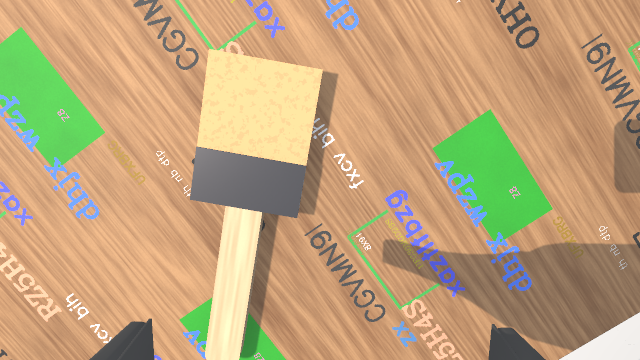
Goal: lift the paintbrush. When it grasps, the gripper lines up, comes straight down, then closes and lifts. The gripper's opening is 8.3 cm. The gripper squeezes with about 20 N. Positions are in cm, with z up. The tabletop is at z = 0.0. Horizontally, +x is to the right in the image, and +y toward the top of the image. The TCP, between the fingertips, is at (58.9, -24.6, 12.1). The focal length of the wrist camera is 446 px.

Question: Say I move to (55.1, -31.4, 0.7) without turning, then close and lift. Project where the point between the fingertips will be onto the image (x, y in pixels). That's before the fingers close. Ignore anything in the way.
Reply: (252, 339)

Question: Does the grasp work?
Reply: Yes.
